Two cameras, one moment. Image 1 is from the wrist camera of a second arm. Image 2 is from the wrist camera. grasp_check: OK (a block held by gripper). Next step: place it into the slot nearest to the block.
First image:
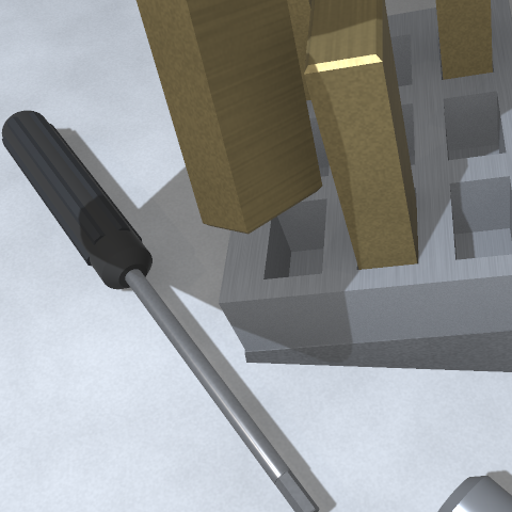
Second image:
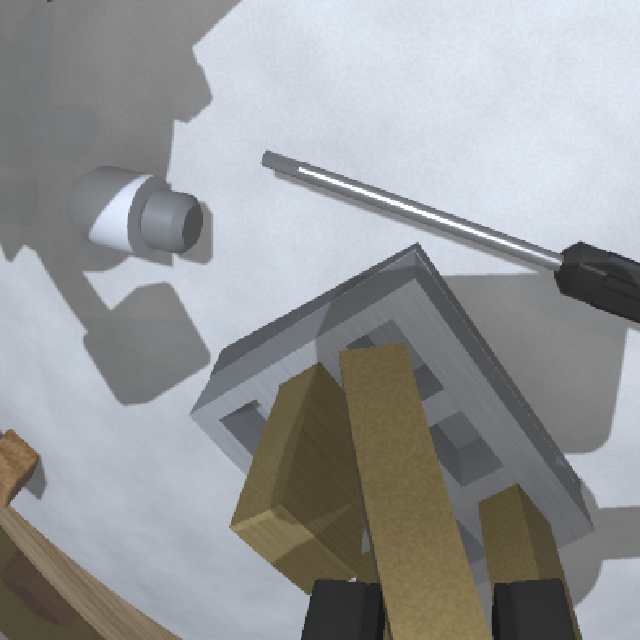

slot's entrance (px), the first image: (296, 237)
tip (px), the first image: (264, 208)
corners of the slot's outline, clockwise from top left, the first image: (273, 205), (327, 198), (322, 273), (263, 279)
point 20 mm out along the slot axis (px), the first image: (271, 171)
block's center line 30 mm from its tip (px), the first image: (226, 49)
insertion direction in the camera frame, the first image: [0.21, 0.57, 0.80]
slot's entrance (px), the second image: (396, 368)
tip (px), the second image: (373, 381)
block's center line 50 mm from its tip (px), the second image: (430, 623)
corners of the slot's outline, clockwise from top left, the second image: (345, 346), (392, 318), (444, 388), (399, 413)
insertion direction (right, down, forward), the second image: [-0.04, -0.31, 0.95]
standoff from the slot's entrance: 19 mm
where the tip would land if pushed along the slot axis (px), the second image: (377, 338)
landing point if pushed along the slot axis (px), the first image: (289, 268)
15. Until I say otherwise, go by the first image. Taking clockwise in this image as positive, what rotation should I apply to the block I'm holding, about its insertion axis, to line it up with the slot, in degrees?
-32°
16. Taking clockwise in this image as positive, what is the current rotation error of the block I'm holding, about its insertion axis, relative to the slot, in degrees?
+32°
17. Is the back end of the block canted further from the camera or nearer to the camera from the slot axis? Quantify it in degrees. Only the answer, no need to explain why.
further, 21°
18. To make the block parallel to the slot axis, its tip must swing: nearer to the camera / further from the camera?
further
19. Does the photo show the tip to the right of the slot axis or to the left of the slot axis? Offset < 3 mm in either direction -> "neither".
left
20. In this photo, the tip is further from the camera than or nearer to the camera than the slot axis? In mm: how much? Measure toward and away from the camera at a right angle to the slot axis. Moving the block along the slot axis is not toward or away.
nearer, 8 mm
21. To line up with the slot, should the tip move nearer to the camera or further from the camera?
further
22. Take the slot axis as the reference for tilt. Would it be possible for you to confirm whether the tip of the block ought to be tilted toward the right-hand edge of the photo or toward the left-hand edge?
It ought to be tilted toward the right-hand edge.
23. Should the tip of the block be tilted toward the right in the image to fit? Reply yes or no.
yes
